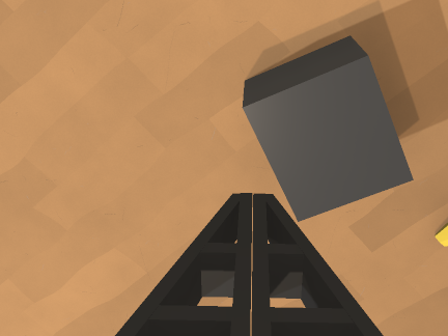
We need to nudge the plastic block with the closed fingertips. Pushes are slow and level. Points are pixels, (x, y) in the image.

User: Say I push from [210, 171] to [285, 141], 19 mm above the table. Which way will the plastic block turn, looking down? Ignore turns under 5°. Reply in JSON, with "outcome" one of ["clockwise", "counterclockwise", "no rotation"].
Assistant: {"outcome": "no rotation"}
